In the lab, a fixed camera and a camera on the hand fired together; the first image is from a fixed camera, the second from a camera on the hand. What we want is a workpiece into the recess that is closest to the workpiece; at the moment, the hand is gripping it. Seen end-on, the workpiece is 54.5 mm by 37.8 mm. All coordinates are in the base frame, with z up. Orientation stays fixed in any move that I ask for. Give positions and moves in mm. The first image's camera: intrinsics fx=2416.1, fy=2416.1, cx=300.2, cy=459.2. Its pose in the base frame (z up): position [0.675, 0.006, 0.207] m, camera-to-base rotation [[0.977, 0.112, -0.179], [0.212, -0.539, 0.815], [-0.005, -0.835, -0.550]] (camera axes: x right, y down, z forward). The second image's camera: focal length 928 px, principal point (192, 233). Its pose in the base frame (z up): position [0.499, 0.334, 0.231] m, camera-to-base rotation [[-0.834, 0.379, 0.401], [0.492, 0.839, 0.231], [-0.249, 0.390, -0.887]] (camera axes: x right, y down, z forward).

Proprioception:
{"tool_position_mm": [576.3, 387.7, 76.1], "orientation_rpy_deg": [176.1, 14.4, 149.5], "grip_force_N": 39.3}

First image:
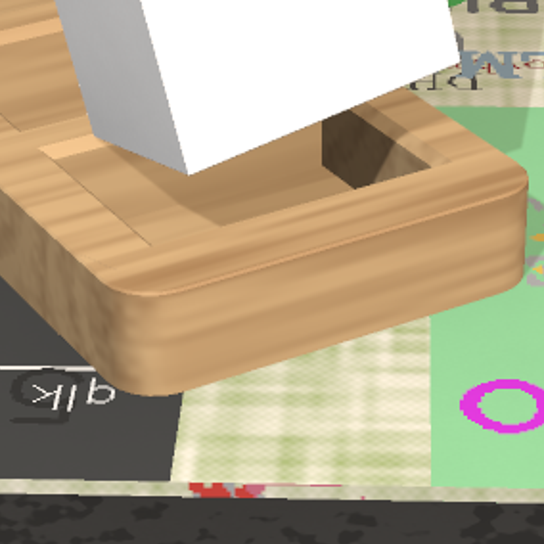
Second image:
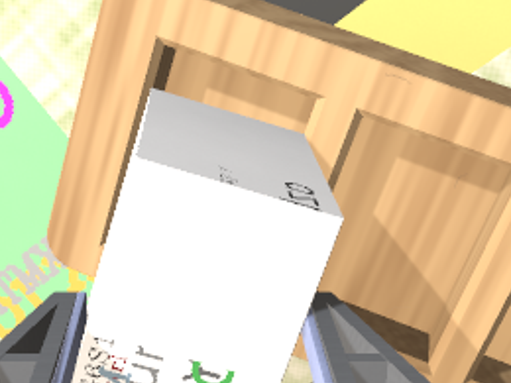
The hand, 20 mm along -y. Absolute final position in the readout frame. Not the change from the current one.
[576.3, 367.7, 76.1]
